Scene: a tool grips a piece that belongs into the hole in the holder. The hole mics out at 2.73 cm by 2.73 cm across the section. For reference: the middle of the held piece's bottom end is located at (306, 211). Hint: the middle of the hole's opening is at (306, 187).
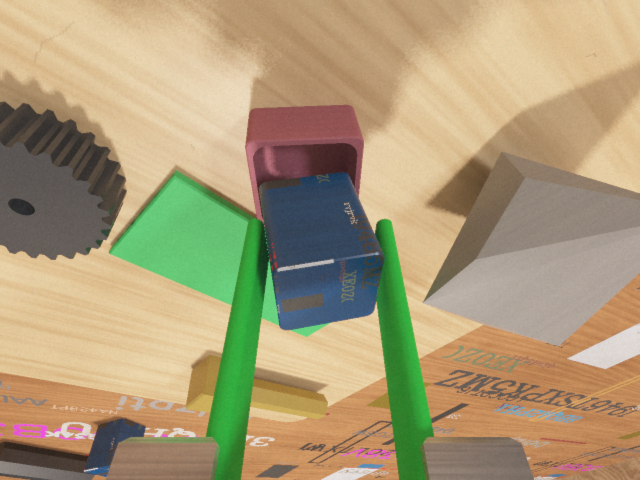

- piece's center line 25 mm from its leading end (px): (324, 280)
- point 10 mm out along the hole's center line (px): (308, 211)
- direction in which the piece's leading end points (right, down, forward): [-0.20, -0.70, 0.68]
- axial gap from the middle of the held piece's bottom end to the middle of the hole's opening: 5.0 mm
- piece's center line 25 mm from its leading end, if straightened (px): (311, 282)
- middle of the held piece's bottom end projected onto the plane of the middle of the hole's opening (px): (305, 199)
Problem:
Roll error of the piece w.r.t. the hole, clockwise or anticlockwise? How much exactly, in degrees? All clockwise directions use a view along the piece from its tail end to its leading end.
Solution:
0°
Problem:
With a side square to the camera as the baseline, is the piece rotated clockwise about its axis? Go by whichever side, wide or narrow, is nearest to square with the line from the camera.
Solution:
yes
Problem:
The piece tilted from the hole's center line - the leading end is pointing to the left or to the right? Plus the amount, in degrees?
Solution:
left, 7°
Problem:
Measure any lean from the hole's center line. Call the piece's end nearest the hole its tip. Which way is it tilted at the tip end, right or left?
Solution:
left
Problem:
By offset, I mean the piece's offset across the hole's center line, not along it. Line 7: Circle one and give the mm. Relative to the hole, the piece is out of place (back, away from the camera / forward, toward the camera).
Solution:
Back, away from the camera, 4.4 mm
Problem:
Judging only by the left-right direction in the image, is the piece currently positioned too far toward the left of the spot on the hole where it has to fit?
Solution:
Yes
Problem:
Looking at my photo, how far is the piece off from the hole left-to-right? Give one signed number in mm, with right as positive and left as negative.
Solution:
-0.7 mm
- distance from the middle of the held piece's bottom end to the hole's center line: 4.5 mm
